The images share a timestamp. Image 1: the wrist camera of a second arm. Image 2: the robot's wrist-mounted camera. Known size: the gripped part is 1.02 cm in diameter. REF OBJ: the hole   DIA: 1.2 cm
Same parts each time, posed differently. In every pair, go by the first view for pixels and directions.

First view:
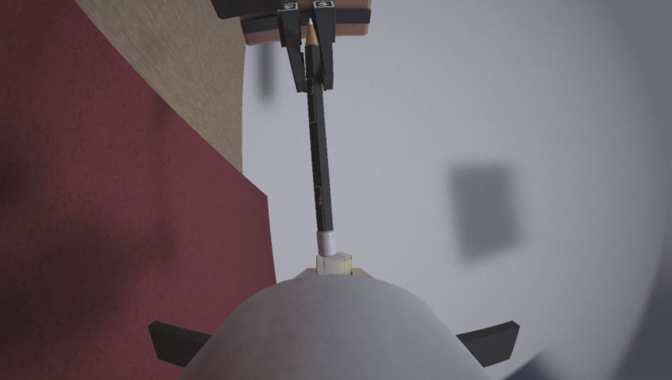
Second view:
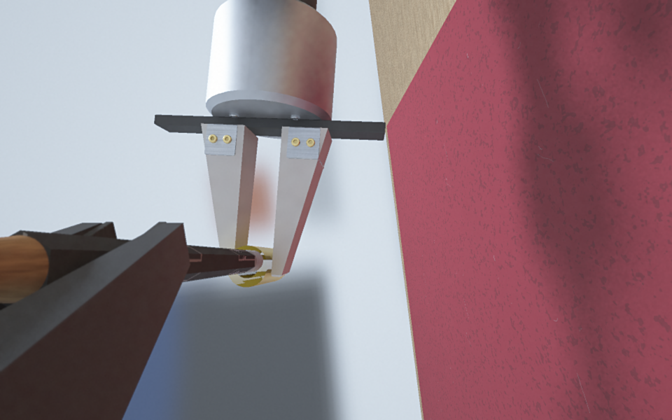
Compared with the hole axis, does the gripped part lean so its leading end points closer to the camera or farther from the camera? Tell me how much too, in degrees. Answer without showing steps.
0°
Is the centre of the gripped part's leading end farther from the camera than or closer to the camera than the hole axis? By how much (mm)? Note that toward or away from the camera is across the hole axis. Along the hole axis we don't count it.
2.8 mm closer
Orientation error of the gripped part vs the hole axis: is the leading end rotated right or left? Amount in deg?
5° right
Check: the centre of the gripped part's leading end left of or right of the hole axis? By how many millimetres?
3.8 mm left
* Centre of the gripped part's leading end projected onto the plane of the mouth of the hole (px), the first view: (327, 258)
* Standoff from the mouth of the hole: 2.0 mm

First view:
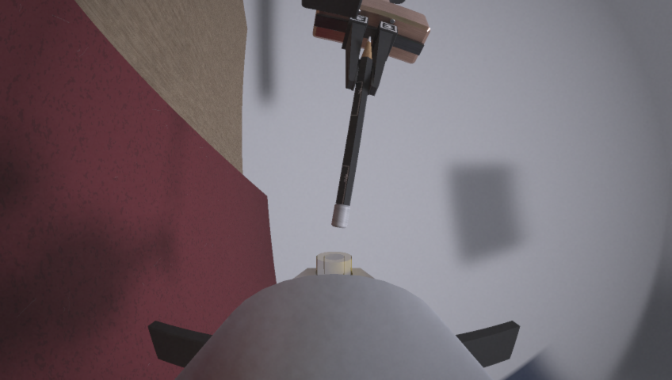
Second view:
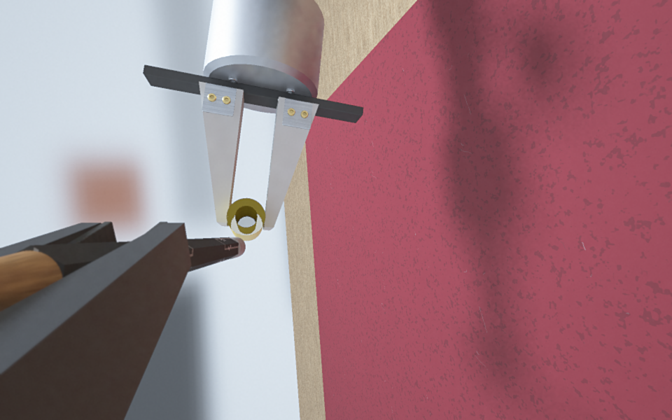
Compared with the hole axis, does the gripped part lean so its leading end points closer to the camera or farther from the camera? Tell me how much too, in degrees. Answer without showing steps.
6° closer
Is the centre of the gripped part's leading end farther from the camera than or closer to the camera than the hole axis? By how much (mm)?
17.9 mm farther
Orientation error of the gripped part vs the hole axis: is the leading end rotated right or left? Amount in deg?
9° left
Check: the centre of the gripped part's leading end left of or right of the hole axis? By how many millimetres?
2.7 mm right
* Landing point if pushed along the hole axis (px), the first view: (338, 248)
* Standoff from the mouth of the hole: 14.2 mm

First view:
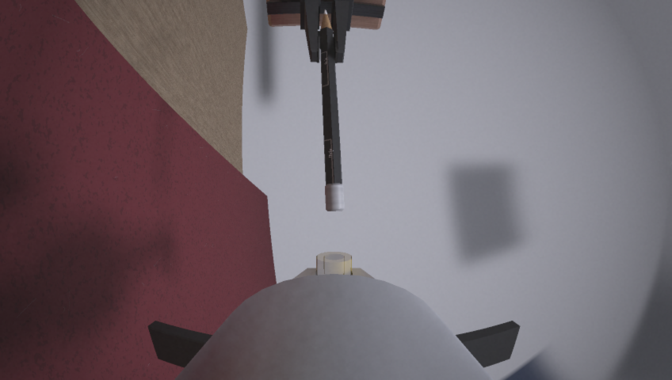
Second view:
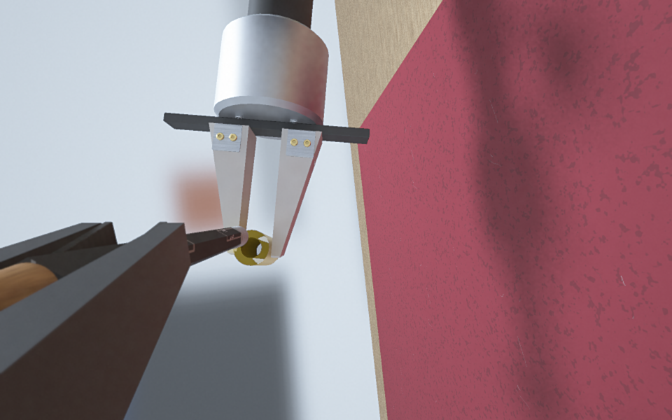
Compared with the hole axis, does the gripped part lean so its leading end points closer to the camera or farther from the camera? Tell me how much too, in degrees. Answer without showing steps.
8° closer
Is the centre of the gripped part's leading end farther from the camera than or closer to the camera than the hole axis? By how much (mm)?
4.3 mm closer
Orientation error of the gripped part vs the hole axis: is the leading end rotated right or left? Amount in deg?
3° right
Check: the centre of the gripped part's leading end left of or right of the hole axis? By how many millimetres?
0.5 mm right
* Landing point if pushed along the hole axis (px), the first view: (334, 258)
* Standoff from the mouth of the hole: 27.5 mm

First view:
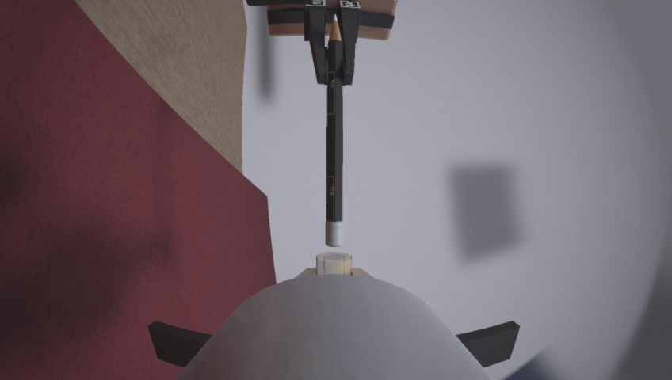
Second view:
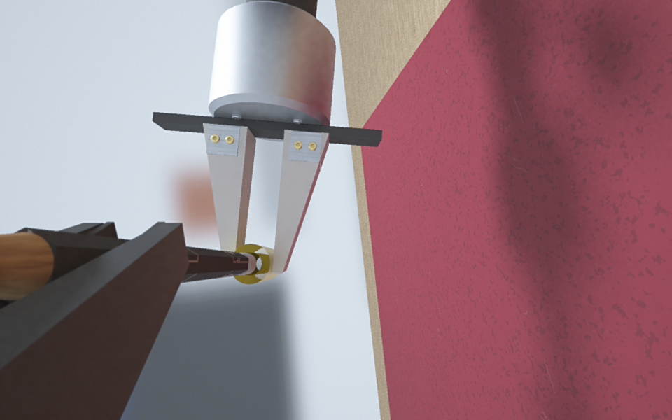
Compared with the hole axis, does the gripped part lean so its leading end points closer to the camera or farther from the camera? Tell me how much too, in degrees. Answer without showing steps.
0°
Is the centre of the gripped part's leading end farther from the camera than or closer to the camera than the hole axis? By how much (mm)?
0.0 mm
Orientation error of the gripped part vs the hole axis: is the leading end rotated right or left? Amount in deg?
0°
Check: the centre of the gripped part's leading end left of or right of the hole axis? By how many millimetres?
0.0 mm
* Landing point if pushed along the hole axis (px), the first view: (334, 256)
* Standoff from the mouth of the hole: 7.0 mm

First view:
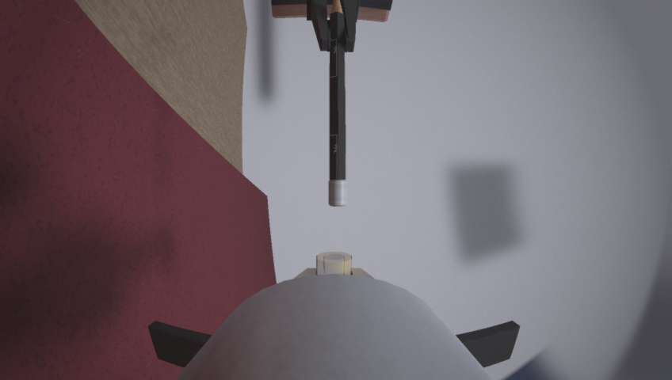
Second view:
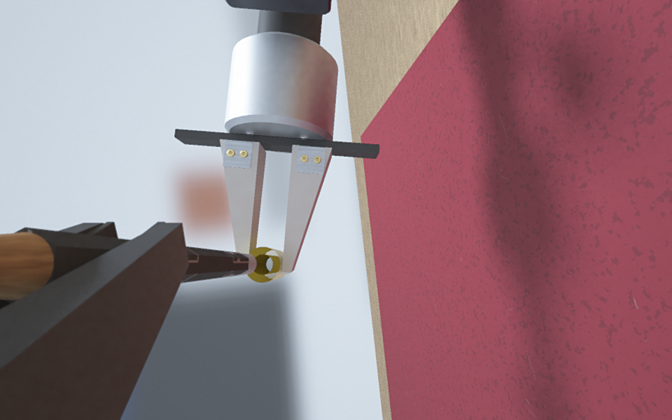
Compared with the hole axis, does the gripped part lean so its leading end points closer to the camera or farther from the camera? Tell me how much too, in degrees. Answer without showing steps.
0°
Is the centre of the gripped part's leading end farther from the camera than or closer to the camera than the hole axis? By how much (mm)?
0.3 mm closer
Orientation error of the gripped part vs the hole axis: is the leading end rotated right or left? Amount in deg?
0°
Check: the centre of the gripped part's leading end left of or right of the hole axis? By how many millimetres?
1.8 mm right
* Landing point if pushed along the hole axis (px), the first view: (337, 256)
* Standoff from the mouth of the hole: 30.0 mm
